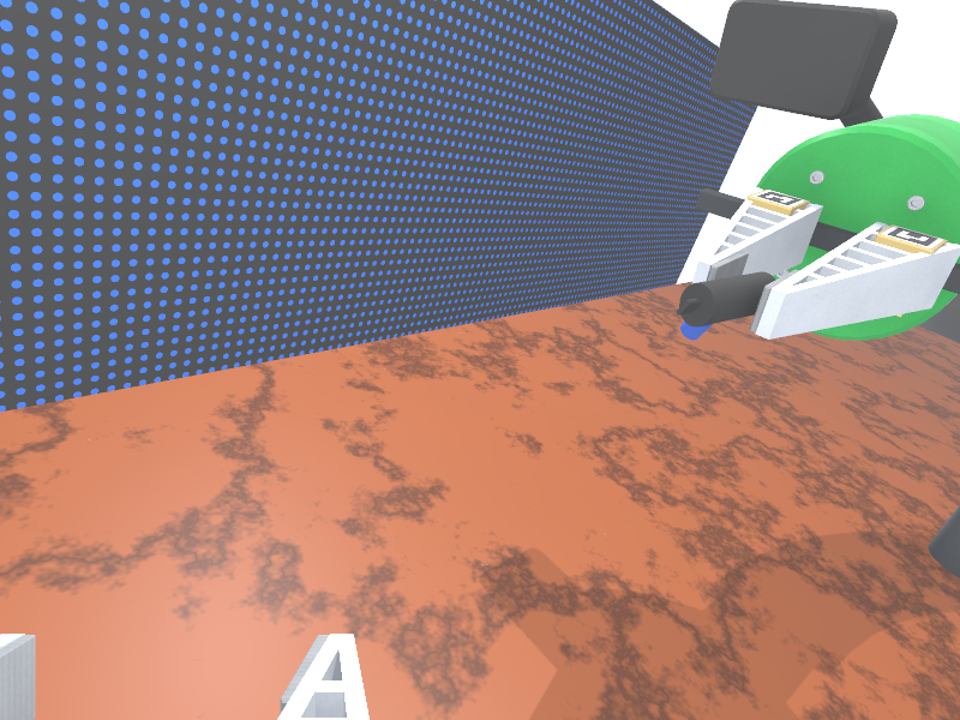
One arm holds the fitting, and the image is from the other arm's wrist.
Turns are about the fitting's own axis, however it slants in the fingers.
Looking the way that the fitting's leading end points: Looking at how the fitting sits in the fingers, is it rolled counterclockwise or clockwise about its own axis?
counterclockwise
